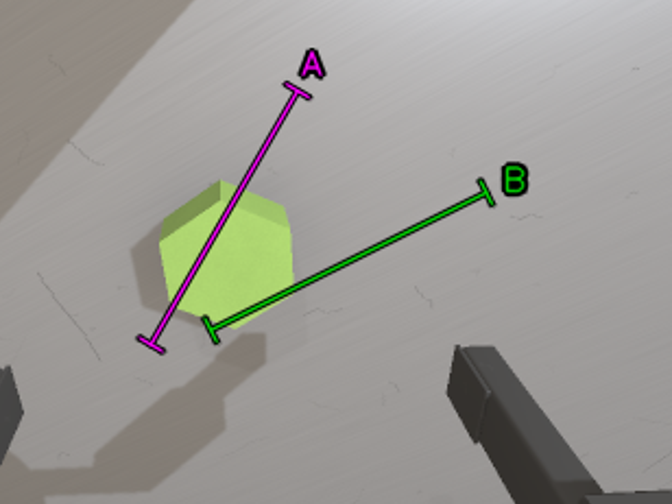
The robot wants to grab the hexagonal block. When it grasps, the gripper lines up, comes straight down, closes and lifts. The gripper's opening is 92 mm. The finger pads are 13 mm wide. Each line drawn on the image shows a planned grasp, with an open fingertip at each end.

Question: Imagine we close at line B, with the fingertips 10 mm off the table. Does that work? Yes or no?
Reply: No
